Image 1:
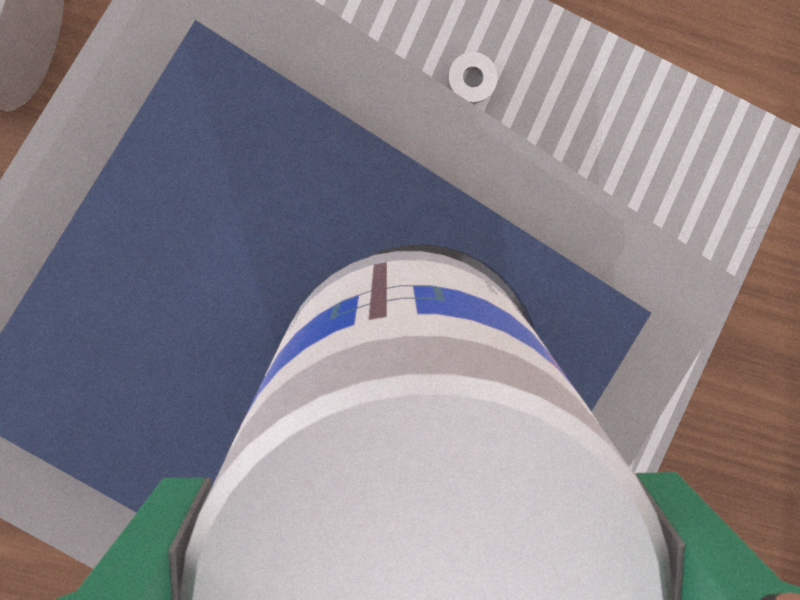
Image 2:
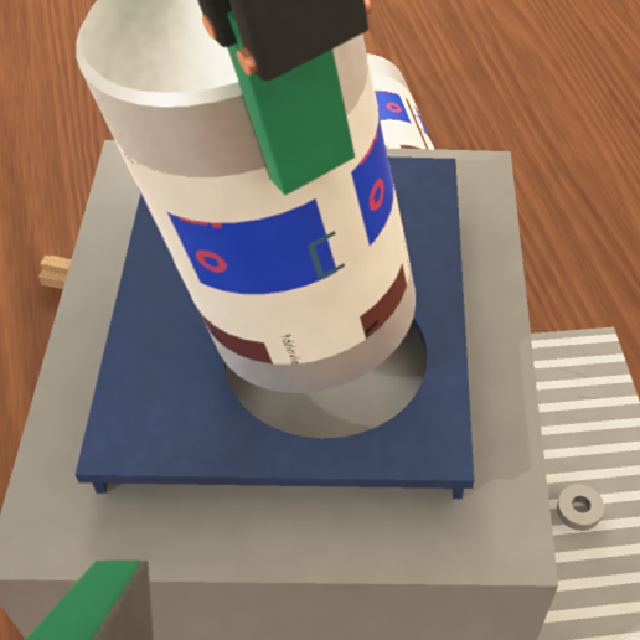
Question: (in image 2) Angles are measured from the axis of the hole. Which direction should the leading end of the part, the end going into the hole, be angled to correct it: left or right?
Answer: left
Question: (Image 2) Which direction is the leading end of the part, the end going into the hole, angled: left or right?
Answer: right
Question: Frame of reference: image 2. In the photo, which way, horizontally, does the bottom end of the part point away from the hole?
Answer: Right
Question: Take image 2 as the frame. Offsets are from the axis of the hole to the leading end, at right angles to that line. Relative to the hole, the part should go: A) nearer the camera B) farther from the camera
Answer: A
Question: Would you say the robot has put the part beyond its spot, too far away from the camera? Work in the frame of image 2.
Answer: Yes
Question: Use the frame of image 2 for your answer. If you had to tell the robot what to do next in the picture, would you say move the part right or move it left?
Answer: I'd say move it right.
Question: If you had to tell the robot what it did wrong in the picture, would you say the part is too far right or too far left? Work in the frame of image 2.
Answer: I'd say it's too far left.
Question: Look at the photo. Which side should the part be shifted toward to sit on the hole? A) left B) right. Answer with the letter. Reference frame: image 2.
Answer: B
